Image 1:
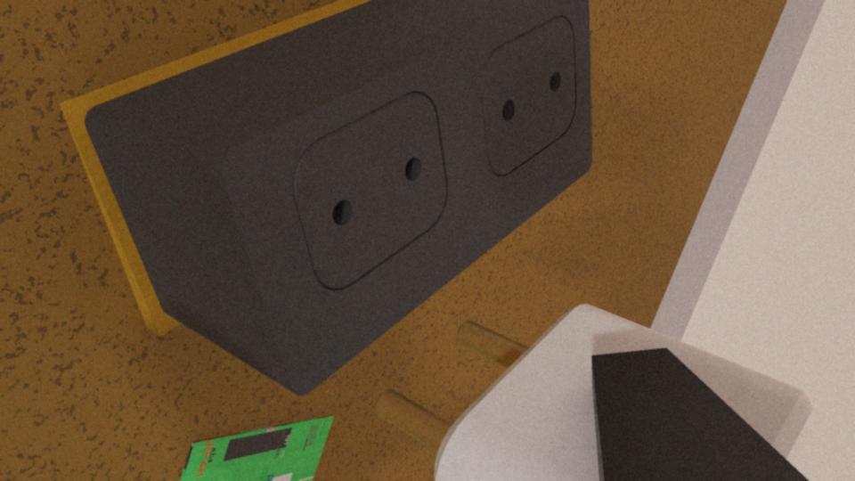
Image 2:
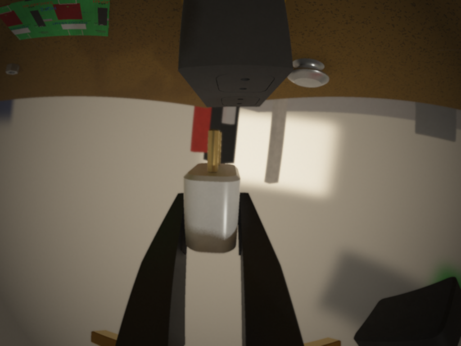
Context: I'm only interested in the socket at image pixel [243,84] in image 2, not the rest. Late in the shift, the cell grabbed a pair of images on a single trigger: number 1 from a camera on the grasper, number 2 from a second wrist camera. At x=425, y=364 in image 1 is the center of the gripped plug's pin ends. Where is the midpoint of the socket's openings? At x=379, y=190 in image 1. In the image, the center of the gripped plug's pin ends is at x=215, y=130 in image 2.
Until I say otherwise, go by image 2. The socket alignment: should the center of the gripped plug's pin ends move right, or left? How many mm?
14.3 mm right
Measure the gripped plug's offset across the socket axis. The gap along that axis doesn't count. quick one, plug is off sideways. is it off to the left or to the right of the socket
to the left
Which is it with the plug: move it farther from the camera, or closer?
Move it farther from the camera, 20.8 mm.
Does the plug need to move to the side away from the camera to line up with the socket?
Yes
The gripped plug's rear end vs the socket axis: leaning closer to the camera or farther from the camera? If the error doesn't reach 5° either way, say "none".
none
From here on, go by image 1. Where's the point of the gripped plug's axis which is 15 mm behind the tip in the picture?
x=503, y=406
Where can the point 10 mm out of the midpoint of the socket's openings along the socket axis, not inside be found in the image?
x=418, y=201
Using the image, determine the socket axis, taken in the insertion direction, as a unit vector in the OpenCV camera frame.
[-0.74, -0.25, 0.62]
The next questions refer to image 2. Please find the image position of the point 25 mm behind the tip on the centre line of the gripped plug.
x=213, y=185
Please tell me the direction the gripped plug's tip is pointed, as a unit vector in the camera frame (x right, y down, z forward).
[0.04, -0.98, -0.20]
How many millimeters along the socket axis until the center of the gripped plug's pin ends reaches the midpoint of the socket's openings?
27.2 mm
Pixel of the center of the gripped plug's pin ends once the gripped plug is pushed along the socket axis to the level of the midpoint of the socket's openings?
x=215, y=72
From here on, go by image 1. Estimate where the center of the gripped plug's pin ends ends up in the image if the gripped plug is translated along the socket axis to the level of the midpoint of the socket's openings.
x=313, y=309
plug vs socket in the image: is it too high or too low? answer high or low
low
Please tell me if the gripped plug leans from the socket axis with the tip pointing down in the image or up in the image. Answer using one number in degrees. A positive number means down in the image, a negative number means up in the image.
-2
